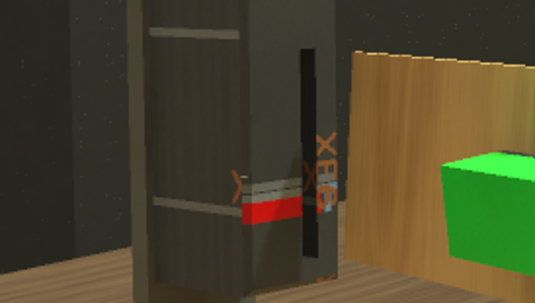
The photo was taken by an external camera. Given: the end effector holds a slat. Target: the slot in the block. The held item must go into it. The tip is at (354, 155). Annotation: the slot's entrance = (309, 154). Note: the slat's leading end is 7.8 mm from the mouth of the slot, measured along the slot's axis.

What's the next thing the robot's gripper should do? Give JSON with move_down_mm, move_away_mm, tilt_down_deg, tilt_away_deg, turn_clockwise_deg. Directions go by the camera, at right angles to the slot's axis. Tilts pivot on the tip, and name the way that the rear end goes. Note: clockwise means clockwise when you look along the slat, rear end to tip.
{"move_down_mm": 0.7, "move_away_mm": -4.0, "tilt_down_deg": -2, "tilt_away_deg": 15, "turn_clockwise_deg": -4}

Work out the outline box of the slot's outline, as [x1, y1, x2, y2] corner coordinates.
[299, 48, 318, 261]

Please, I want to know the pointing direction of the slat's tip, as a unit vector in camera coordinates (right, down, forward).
[-0.46, -0.08, 0.88]

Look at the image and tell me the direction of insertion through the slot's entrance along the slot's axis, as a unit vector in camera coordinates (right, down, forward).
[-0.68, -0.06, 0.73]

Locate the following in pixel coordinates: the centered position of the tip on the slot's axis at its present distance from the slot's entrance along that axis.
(339, 157)

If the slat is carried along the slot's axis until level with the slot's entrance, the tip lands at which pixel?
(323, 152)

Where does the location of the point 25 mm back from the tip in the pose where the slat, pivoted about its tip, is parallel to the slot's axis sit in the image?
(458, 165)
